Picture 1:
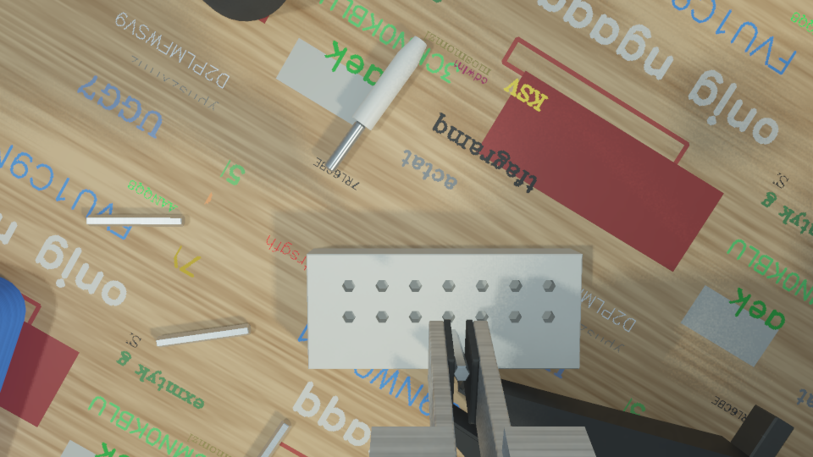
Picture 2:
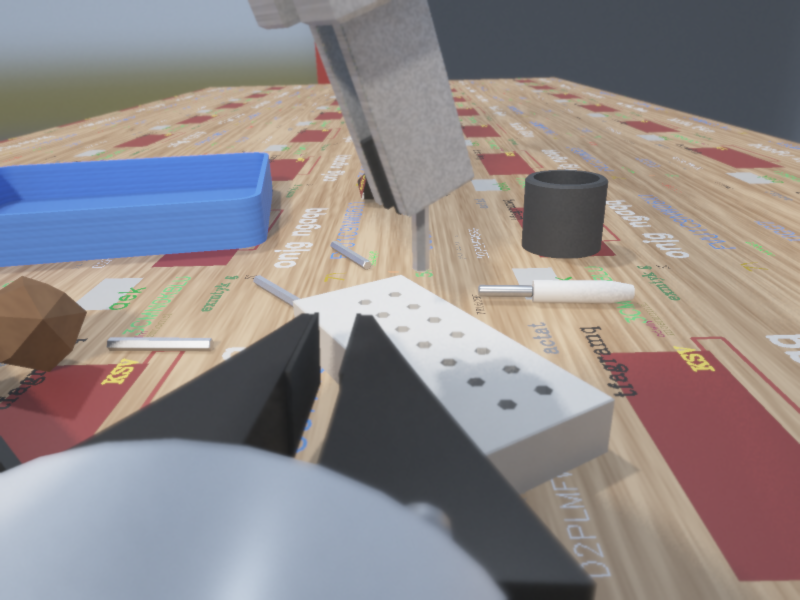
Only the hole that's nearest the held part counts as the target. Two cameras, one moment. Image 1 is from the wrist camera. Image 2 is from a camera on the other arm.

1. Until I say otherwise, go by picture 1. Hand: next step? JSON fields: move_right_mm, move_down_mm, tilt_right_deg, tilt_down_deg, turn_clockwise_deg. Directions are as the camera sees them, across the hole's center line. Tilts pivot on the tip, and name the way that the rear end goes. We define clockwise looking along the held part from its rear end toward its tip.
{"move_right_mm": 0.5, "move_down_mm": -0.2, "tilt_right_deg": 0, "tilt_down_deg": 0, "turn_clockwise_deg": 0}
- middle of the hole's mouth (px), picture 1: x=448, y=316
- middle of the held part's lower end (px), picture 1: x=451, y=335
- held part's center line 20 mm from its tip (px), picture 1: x=457, y=358
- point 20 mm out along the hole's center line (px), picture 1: x=453, y=334
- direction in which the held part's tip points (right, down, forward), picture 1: [0.00, -0.09, 1.00]
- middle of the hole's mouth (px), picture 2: x=424, y=344
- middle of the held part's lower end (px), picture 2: x=421, y=269
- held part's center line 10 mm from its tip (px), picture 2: x=420, y=227
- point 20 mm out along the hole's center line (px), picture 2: x=423, y=267
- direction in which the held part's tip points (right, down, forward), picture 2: [0.03, 0.91, 0.41]
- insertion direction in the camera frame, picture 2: [0.03, 0.91, 0.41]
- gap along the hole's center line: 19.4 mm
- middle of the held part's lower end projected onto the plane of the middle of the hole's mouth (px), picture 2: x=422, y=344
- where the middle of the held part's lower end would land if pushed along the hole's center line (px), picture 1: x=447, y=317
